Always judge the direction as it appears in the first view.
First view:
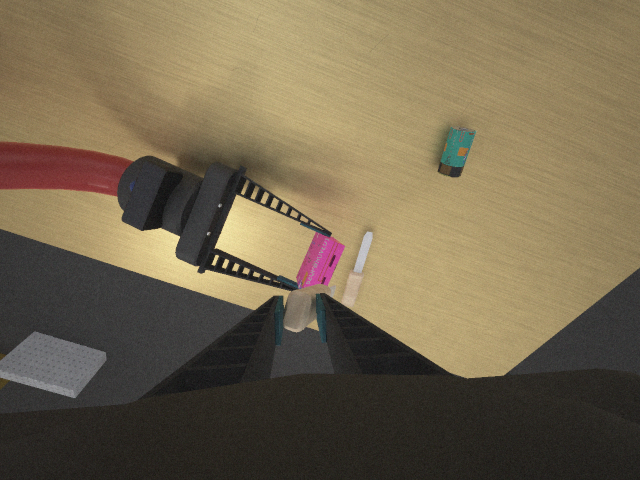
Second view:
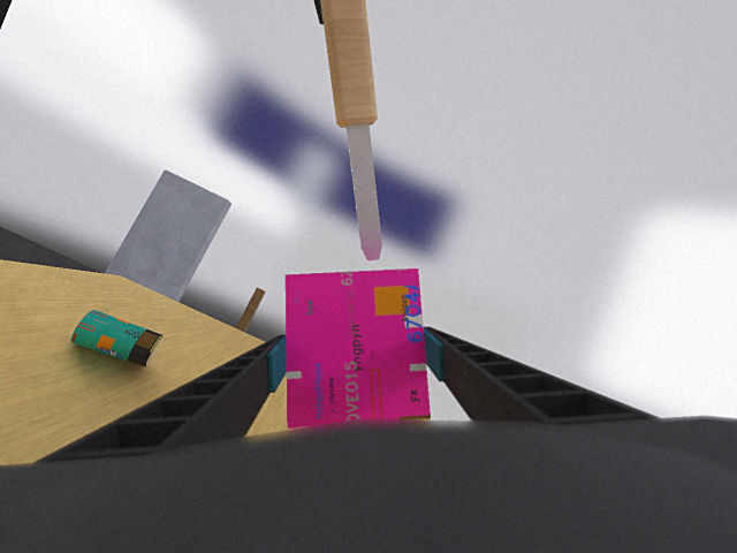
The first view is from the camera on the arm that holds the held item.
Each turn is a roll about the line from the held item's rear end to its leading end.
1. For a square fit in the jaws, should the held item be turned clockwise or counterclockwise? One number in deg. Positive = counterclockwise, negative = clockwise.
20
